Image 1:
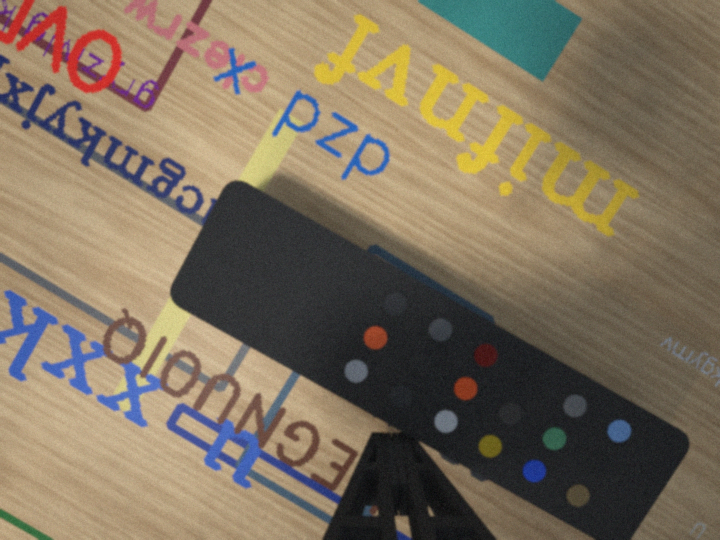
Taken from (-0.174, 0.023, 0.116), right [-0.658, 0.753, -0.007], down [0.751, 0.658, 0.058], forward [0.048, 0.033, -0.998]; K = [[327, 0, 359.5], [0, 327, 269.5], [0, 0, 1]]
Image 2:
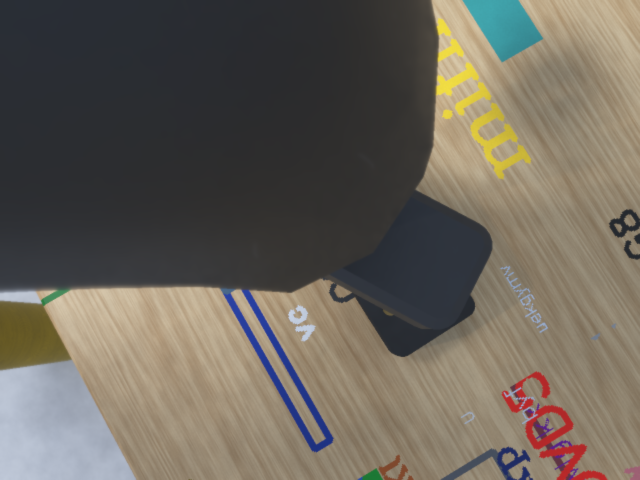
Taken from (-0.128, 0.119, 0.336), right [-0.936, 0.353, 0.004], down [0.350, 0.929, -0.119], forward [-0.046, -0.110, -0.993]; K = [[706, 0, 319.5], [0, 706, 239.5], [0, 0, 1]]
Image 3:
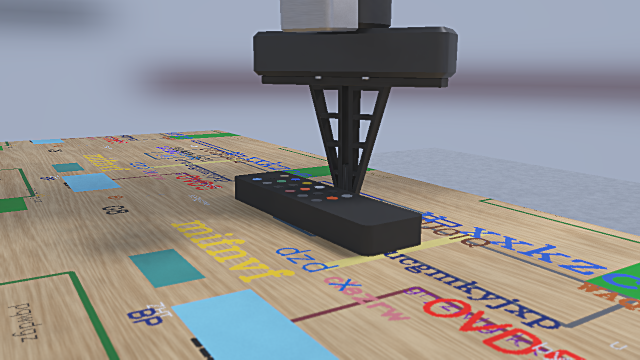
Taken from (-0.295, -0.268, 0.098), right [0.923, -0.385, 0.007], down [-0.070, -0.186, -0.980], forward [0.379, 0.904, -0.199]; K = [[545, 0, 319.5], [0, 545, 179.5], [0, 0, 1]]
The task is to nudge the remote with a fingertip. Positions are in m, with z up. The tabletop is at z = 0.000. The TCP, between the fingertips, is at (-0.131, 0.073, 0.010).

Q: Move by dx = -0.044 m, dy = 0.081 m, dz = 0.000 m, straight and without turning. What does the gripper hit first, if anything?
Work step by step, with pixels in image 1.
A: Path of the gripper's tip: (391, 446) to (658, 505)
Height above the table: 0.010 m to 0.010 m
After 0.003 m, a finger hits the remote at (430, 447).
Answer: The remote

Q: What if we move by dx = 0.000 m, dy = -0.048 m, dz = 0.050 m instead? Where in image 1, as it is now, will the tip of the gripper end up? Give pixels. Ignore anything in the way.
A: (214, 441)

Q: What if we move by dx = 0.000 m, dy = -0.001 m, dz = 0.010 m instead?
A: (390, 463)
